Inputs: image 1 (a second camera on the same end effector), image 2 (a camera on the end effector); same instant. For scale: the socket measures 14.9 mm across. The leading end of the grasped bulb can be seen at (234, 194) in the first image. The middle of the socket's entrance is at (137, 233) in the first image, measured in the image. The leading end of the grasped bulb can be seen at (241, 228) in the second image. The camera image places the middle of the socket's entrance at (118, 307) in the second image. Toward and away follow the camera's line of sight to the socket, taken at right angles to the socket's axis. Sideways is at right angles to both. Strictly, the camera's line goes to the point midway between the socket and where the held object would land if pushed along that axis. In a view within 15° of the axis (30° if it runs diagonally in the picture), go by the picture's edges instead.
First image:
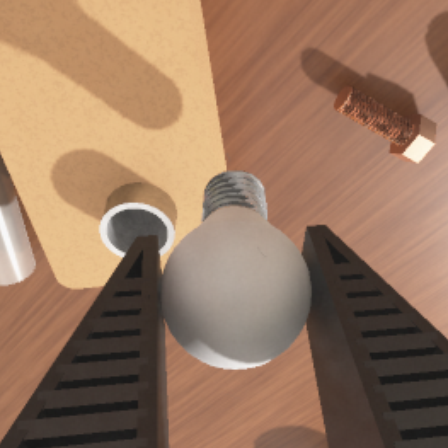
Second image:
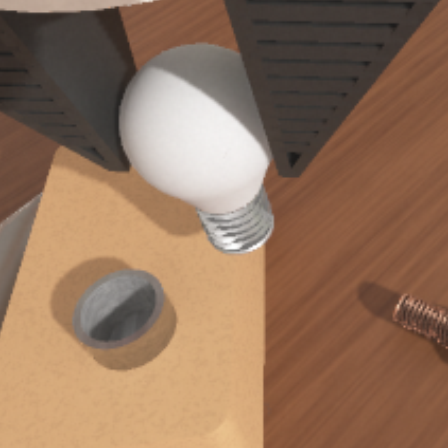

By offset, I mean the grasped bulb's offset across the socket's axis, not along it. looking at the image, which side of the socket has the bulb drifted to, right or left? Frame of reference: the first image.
right
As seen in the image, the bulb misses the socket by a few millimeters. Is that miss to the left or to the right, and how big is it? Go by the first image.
To the right, 21 mm
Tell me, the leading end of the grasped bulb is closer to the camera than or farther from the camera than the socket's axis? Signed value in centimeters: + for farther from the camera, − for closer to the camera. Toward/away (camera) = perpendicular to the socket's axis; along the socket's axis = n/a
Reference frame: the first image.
-1.8
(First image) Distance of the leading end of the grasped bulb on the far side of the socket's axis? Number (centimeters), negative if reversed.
-1.8
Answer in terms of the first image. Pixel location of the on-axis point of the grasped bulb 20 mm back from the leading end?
(235, 253)
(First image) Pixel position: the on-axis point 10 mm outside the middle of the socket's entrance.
(132, 260)
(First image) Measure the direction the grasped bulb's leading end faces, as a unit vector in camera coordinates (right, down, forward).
[-0.04, -0.62, 0.78]
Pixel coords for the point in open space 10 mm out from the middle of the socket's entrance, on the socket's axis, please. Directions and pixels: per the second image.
(100, 279)
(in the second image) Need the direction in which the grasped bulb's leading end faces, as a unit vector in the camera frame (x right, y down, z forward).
[0.10, 0.69, 0.72]
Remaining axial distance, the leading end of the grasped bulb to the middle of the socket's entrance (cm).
0.5 cm
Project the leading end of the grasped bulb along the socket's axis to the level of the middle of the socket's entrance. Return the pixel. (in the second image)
(246, 243)
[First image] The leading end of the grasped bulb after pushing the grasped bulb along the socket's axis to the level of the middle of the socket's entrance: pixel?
(233, 182)
